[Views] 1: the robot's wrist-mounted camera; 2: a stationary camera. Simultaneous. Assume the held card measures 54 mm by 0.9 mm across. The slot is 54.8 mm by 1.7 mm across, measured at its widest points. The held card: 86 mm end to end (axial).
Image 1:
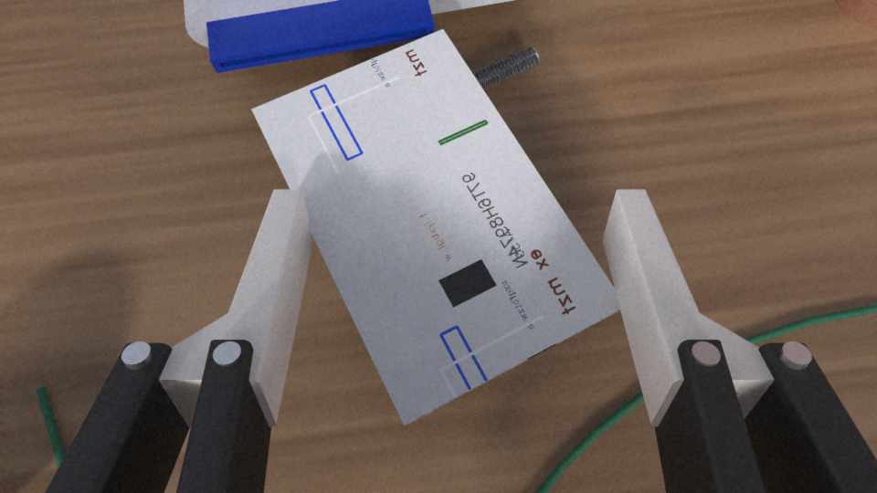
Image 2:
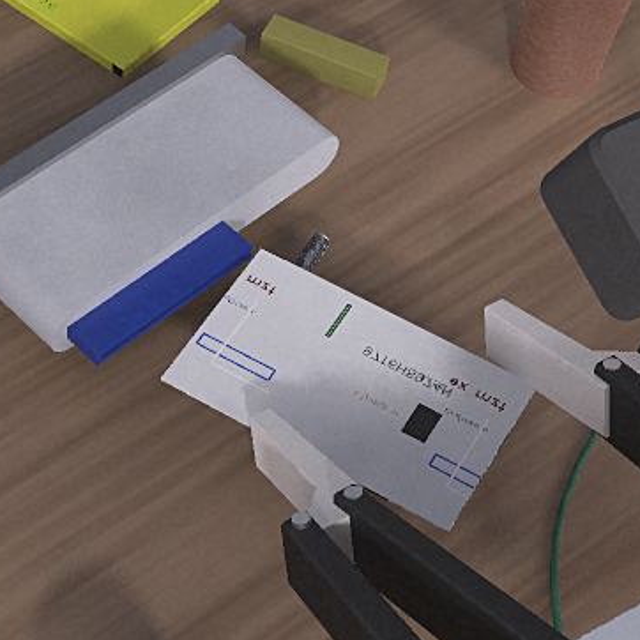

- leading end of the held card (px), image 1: [349, 68]
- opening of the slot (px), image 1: [325, 47]
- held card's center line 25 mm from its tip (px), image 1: [392, 142]
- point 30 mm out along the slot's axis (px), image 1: [342, 144]
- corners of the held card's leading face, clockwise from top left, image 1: [256, 106], [438, 30], [438, 32], [257, 108]
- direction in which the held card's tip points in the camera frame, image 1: [-0.46, -0.82, 0.33]
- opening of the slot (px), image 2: [176, 304]
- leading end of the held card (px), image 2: [211, 312]
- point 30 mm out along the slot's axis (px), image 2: [252, 372]
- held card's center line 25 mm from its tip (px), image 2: [290, 352]
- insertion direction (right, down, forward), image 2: [-0.67, -0.62, 0.41]
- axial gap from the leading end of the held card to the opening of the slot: 0.0086 m
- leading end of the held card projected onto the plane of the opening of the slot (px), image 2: [190, 293]
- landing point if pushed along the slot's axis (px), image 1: [344, 42]
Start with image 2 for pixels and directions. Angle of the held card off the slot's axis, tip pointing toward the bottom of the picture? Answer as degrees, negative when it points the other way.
14
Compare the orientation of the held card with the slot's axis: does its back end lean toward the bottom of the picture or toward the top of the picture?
up
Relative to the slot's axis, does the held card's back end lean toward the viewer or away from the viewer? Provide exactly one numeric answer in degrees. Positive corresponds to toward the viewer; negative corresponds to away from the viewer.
-7
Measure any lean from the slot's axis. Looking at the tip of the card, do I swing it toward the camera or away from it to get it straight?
Away
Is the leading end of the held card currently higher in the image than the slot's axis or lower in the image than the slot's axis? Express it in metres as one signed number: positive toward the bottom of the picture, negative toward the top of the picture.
-0.0050
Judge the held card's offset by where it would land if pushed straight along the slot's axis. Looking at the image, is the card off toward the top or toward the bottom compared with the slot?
It's off toward the top of the image.
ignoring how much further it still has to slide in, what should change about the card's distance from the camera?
make it closer
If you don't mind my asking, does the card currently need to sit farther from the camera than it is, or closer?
closer
